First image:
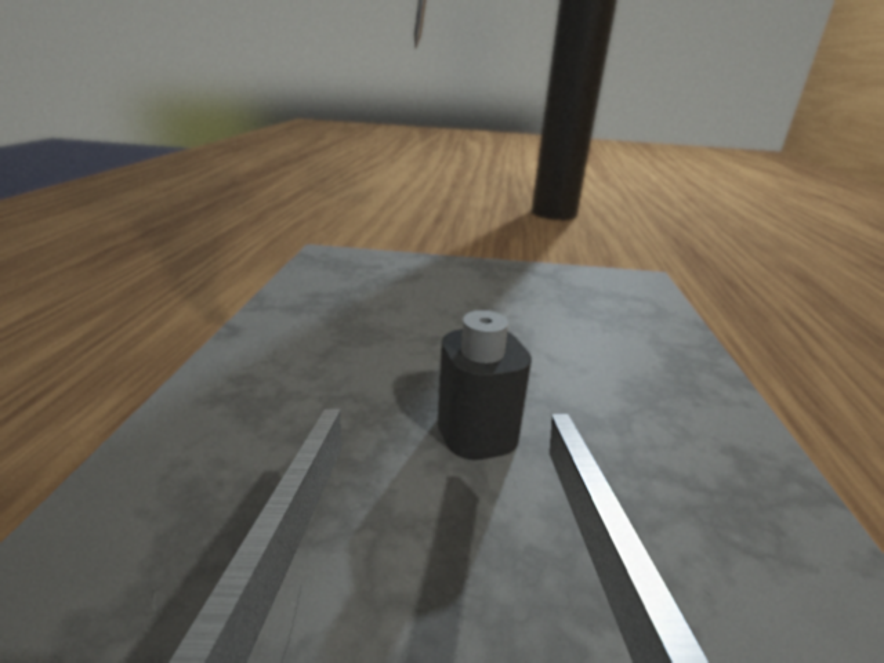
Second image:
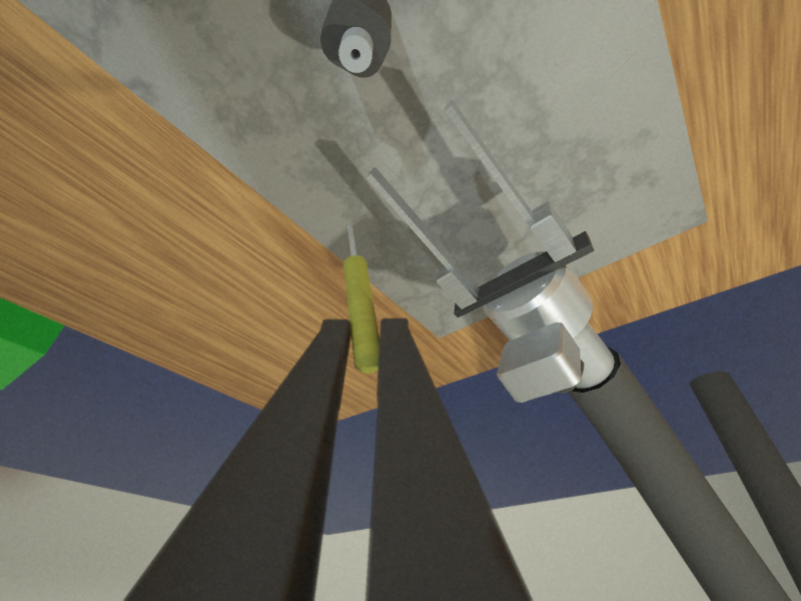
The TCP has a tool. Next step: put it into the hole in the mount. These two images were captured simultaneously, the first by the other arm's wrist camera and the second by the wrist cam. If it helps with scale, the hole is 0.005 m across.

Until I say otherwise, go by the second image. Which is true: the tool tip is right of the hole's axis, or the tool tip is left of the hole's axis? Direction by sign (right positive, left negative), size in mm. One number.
7.9

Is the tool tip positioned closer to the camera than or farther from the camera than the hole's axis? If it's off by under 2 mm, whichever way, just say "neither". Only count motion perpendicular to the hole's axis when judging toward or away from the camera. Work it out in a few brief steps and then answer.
The second image: tip at (349, 223), hole at (355, 54)
The first image: tip at (415, 49), hole at (485, 320)
Let g be the gap along the axis, d the offset away from the second image's camera, and s the offset to the right in the second image
s ≈ 7.9 mm
In the second image it looks 59.8 mm out along the axis: 0.3 g + 0.95 d - 0.05 s = 59.8
In the first image it looks 61.9 mm out along the axis: 0.89 g - 0.3 d - 0.35 s = 61.9
Solving: g = 85.0 mm, d = 36.5 mm
So: farther

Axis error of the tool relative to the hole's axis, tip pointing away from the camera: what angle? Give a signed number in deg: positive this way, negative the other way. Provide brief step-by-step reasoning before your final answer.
If it were straight, the tool would be seen about 39° from end-on
It's seen about 36° from end-on
Its tail end leans 39 - 36 = 3° closer to the camera, so its tip points farther from the camera
So: 3
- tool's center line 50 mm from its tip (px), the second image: (361, 310)
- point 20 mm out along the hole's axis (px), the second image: (352, 69)
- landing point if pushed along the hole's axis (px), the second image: (360, 128)
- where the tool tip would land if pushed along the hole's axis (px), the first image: (410, 355)

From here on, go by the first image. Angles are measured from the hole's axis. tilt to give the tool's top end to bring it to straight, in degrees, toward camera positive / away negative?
-5°

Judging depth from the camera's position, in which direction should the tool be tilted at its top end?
Away from the camera's position
